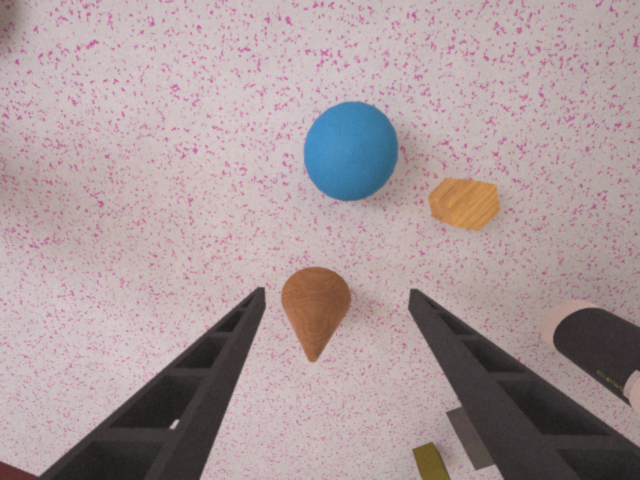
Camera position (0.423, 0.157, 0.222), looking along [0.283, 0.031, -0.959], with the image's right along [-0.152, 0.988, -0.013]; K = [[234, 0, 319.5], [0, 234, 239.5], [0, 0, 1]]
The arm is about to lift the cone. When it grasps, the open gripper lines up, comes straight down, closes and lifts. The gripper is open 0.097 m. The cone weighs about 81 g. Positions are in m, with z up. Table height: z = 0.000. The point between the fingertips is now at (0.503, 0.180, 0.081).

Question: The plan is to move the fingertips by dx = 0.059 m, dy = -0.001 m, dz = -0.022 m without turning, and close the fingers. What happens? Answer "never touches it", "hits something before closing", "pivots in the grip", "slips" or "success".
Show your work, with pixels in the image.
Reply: Open fingertips: (264, 345) and (380, 346)
Their height above the table: 0.060 m
Way in: clear.
The fingers overlap it by 0.023 m from their tips.
Width at the pads: 0.025 m
Once gripped, the pads press on it about 25° from head-on.
Weight: about 81 g
Center of mass: (315, 311), 0.006 m horizontally from the middle of where it's gripped
The pads can hold that.
Answer: success

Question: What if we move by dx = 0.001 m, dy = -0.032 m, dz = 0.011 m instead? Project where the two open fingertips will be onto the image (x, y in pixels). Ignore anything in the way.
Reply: (211, 301) and (365, 302)

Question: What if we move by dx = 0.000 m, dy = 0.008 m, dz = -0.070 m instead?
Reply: (291, 261) and (391, 261)
